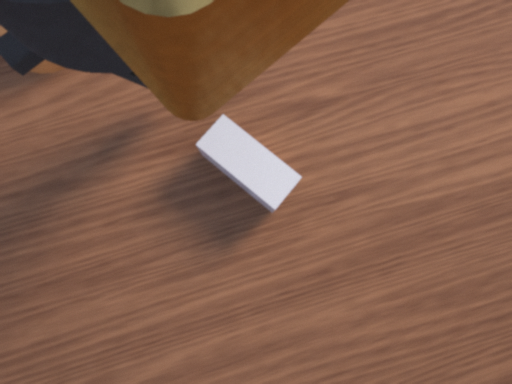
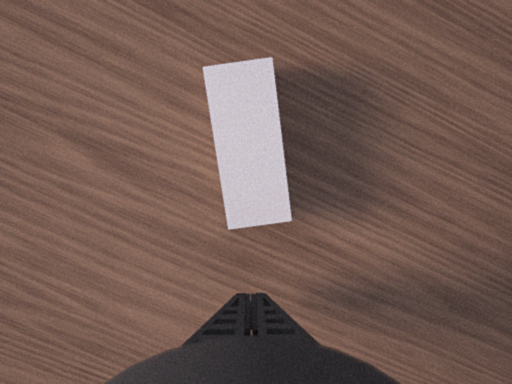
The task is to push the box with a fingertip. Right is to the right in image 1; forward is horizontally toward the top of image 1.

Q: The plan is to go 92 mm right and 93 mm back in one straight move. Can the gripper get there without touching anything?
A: No
